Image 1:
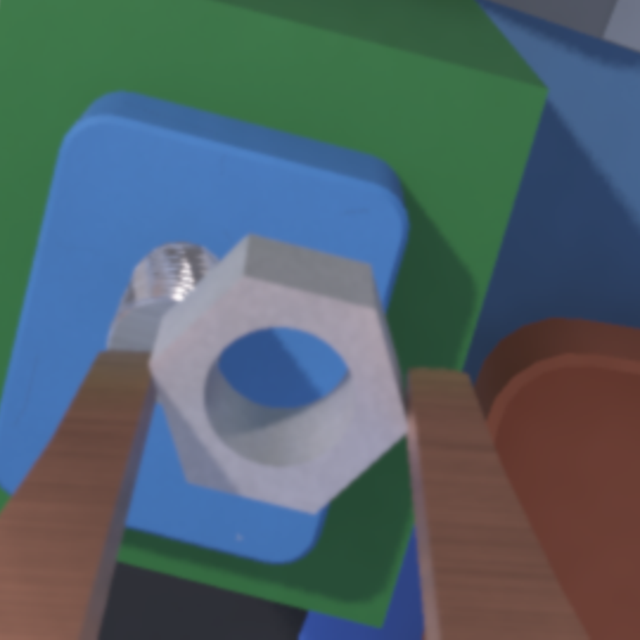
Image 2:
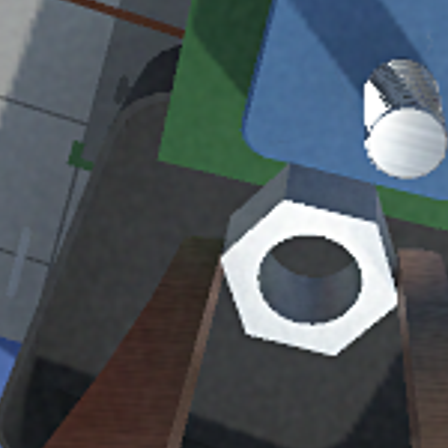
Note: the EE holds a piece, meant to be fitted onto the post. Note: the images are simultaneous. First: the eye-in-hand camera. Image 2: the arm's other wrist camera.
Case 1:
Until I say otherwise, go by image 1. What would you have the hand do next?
Tilt the piece's rear end 2.1 degrees toward the camera, pivoting on its leading end. Move the piece 0.0111 m left and 0.0091 m away from the camera. Then slide it straight on.
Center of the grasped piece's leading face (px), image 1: [282, 344]
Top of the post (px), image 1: [162, 352]
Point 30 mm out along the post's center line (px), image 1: [114, 504]
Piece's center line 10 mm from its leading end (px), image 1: [279, 396]
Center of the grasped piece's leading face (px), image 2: [313, 235]
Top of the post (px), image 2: [407, 144]
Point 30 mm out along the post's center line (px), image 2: [423, 269]
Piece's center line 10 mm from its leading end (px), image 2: [309, 279]
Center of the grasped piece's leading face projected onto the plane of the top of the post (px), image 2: [317, 184]
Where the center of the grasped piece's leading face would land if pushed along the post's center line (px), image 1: [287, 291]

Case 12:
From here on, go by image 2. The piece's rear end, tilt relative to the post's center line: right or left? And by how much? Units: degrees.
Left, 0.4 degrees

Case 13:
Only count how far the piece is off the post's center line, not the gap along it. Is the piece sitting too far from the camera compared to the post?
Yes
